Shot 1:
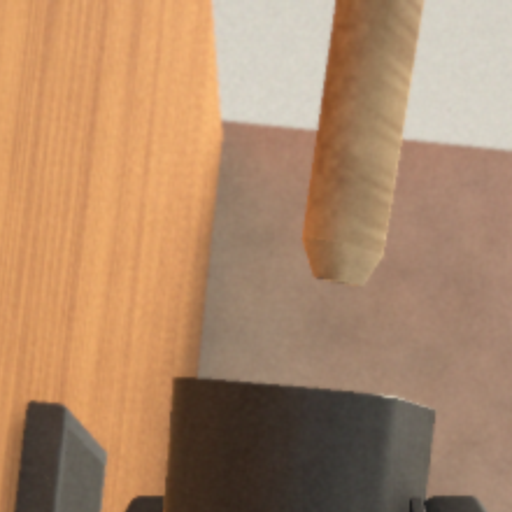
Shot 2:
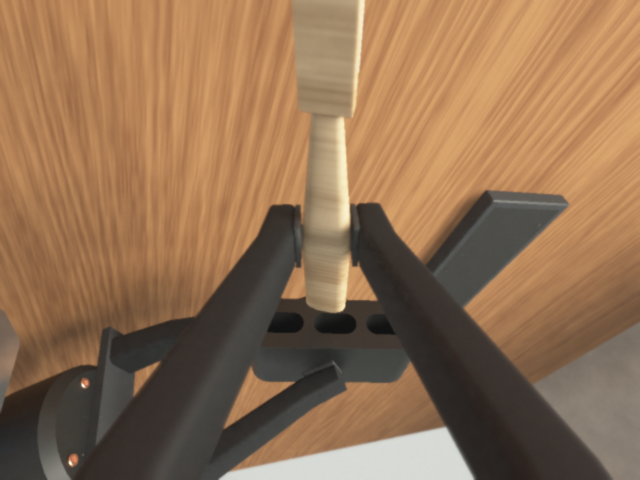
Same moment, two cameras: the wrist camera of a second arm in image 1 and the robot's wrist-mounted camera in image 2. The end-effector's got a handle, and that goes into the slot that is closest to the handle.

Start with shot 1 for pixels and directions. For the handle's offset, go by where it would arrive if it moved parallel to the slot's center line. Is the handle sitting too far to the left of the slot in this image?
Yes
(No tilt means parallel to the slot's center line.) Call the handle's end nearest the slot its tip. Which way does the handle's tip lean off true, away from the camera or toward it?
Away
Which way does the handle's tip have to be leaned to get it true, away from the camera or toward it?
Toward
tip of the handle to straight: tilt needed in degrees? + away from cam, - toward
-6°
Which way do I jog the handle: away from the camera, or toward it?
away
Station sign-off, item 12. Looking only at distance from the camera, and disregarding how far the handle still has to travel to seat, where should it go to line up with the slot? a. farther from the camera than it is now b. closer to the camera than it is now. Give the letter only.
a
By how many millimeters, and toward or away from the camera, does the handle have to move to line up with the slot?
5 mm away from the camera.
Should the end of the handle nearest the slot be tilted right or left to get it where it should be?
right
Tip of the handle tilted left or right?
Left
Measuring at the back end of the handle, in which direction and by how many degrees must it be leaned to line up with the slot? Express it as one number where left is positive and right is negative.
+3°
